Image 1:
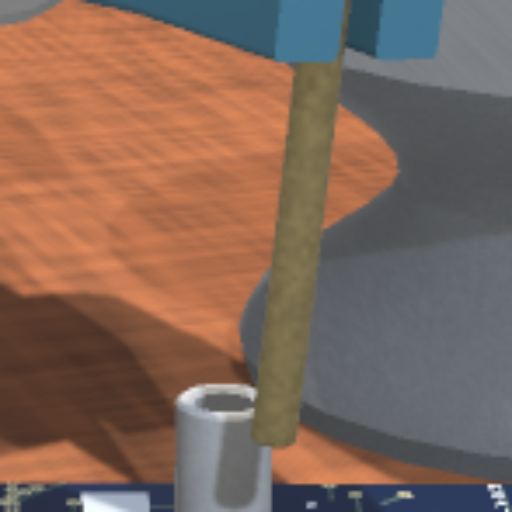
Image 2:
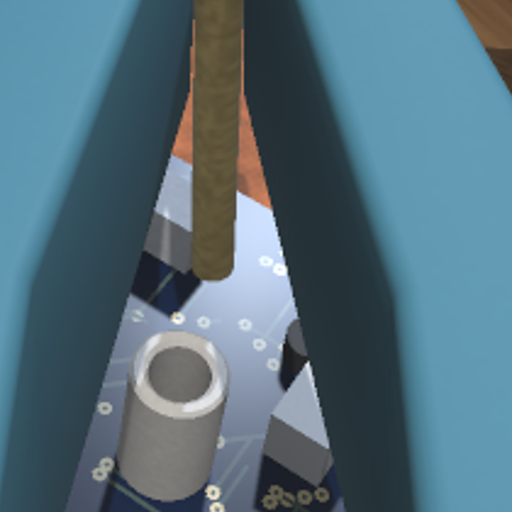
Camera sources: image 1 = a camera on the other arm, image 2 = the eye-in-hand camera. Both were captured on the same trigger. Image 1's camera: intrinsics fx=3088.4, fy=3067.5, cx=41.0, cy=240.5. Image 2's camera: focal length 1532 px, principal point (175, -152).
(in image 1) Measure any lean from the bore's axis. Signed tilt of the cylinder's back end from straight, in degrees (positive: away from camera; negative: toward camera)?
+3°

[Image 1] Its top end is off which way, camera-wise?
Away from the camera.

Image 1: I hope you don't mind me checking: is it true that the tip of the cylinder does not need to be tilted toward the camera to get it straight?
Yes

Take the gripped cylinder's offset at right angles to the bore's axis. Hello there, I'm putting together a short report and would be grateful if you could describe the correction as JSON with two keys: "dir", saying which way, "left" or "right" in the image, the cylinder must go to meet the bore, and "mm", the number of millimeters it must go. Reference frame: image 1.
{"dir": "left", "mm": 4.9}

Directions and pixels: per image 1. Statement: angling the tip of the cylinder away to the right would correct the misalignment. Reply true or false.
true

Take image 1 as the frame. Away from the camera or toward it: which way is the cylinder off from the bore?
toward

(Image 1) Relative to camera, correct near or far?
Far
